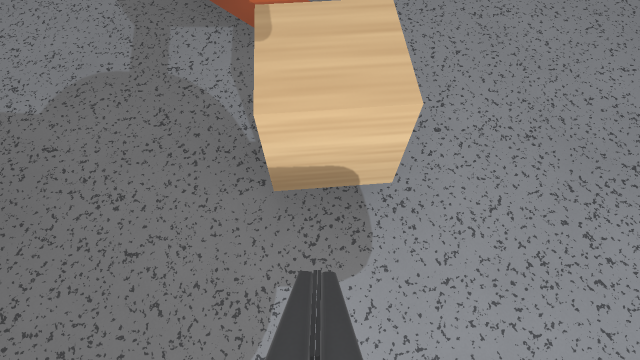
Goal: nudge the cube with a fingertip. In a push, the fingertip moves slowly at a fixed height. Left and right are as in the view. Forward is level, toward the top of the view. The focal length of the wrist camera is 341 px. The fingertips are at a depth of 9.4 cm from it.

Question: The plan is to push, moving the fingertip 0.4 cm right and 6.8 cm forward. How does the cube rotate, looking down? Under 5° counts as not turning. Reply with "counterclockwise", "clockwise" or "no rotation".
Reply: no rotation

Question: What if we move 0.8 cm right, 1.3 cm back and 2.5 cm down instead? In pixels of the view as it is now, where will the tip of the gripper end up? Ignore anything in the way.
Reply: [342, 339]

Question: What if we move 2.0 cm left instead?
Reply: [243, 281]
